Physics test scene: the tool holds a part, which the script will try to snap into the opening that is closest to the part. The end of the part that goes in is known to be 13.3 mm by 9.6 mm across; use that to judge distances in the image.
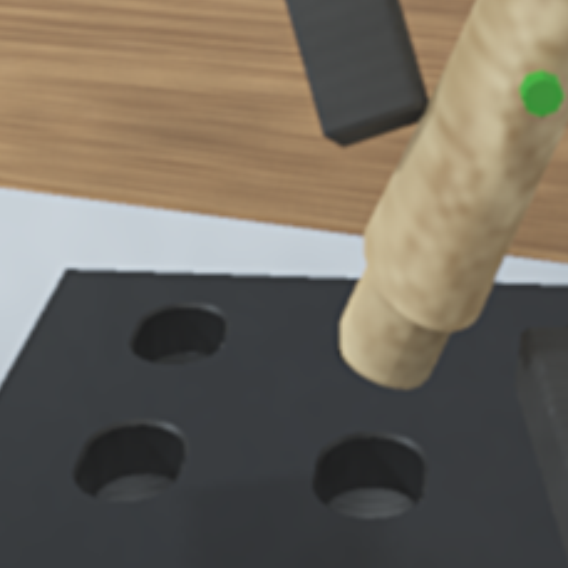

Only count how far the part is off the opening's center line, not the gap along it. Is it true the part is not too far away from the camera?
Yes

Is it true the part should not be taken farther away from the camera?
No

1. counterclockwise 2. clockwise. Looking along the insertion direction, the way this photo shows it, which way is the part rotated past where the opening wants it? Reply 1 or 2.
1

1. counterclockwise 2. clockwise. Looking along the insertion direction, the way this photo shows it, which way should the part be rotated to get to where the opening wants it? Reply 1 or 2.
2

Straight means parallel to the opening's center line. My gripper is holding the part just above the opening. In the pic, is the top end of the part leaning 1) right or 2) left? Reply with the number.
1

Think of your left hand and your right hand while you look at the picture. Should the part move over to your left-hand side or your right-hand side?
It should move over to the left-hand side.

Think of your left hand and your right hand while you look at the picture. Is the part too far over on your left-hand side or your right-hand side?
It's too far over on the right-hand side.

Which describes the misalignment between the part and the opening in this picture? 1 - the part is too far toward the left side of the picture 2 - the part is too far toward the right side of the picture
2
